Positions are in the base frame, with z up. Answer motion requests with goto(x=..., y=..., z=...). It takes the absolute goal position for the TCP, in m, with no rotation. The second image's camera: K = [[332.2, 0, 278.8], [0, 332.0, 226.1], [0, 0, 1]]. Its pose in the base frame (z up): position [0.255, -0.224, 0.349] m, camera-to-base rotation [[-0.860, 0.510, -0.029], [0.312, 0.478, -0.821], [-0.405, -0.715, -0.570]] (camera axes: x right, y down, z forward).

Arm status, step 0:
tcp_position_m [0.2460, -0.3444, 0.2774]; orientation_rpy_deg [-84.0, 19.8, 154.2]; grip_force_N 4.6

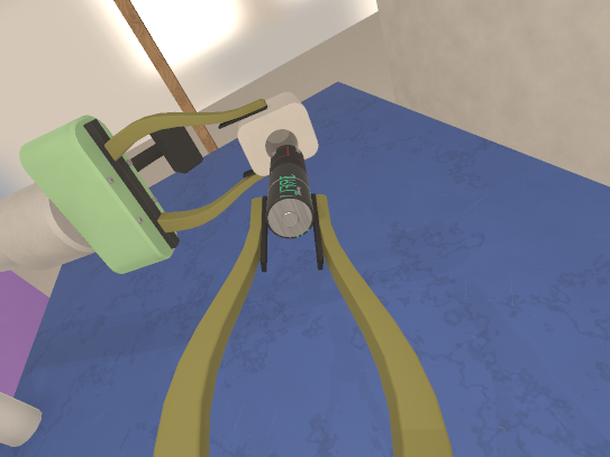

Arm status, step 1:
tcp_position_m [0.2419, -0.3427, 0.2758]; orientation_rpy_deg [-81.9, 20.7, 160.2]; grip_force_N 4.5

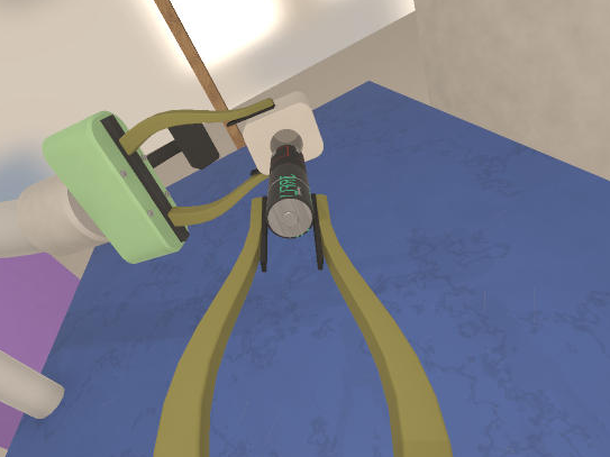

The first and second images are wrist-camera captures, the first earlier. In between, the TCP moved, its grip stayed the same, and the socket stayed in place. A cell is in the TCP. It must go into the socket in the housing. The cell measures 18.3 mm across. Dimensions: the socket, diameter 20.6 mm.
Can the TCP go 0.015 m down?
goto(x=0.2419, y=-0.3427, z=0.2608)
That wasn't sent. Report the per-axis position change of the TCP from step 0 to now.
[-0.0041, 0.0017, -0.0016]
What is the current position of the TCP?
[0.2419, -0.3427, 0.2758]
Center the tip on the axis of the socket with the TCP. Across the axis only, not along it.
goto(x=0.2421, y=-0.3427, z=0.2756)
